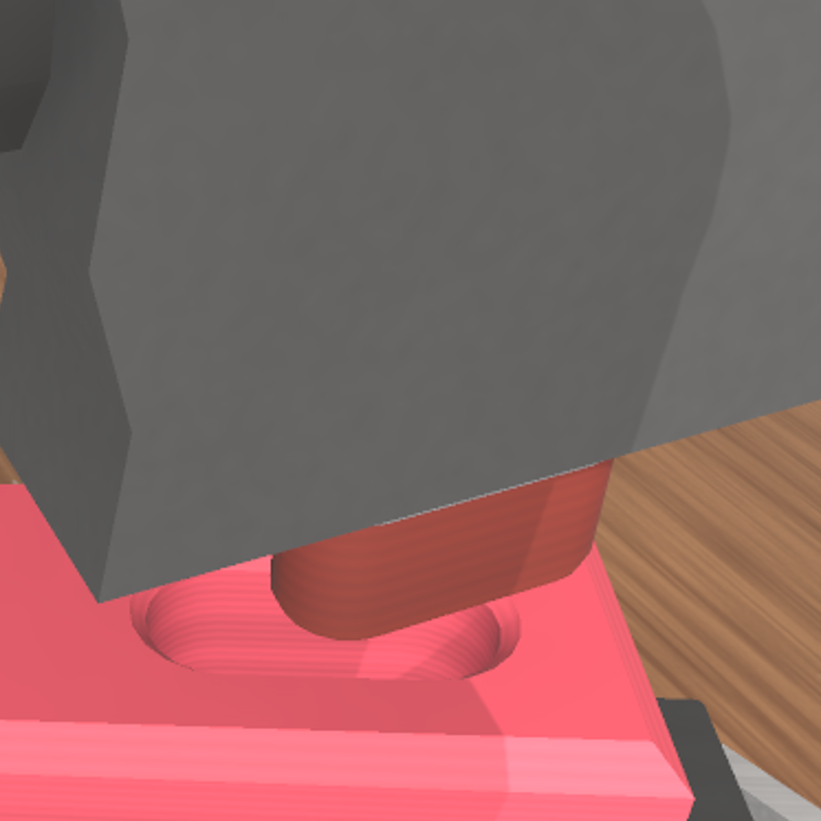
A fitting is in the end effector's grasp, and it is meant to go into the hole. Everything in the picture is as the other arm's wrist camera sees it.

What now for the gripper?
Twist the fitting 25.6° clockwise, as seen from its back end. Shift the fitting 4 mm left and 2 mm farther from the camera. Then slide it straight in.

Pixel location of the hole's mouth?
(322, 610)

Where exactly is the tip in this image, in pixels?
(431, 570)

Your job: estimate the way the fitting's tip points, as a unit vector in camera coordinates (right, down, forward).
[0.03, 0.81, 0.58]

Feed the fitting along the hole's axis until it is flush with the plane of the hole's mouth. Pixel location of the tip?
(417, 657)

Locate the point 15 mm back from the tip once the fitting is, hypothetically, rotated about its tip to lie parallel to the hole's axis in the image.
(493, 185)
